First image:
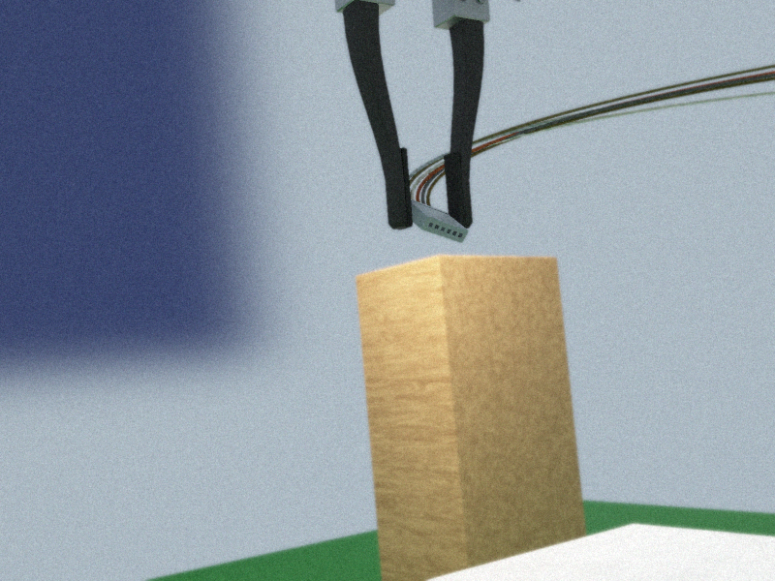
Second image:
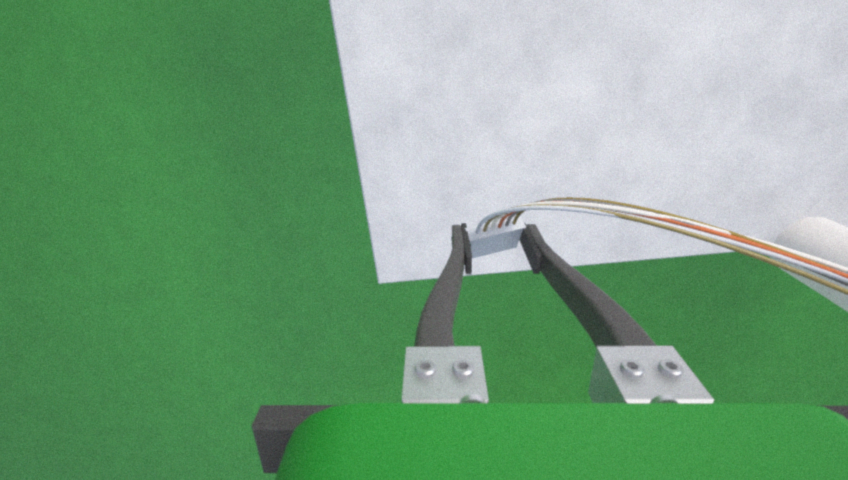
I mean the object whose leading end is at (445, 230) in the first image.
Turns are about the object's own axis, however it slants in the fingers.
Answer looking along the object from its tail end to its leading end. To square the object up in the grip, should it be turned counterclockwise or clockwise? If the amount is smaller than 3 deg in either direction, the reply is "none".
clockwise
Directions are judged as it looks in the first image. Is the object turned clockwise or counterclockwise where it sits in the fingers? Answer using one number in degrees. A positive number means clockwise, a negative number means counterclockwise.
15
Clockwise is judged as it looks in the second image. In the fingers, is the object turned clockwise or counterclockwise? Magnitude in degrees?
15 deg counterclockwise
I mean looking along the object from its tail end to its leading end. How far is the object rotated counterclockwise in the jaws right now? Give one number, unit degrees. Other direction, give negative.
15
